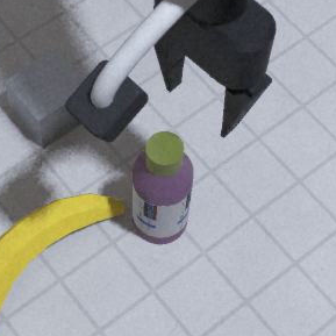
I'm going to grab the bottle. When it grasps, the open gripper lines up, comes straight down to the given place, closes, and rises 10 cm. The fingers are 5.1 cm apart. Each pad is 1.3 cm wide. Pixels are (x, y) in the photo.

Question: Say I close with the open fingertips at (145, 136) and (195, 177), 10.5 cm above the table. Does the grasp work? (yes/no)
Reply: yes
